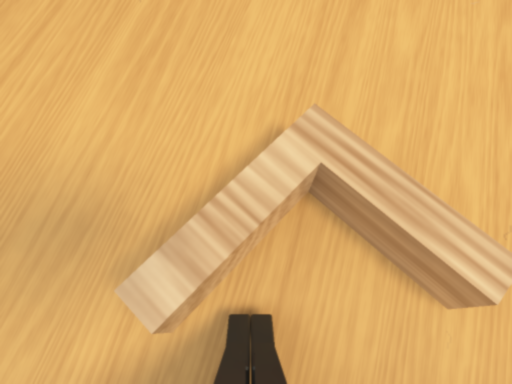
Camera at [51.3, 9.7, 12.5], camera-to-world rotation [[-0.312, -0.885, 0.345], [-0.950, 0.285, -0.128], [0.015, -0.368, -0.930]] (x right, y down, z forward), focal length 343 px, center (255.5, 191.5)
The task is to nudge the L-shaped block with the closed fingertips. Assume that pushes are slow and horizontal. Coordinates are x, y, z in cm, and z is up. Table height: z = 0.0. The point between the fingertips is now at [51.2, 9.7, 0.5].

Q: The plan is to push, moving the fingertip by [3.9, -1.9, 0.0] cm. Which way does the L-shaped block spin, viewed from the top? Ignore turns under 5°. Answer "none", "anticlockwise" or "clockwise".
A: clockwise

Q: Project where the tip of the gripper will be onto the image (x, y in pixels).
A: [266, 205]

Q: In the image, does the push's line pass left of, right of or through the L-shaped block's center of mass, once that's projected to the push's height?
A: Left of it

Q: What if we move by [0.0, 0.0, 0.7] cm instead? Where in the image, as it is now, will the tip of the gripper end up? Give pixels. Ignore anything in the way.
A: [250, 330]
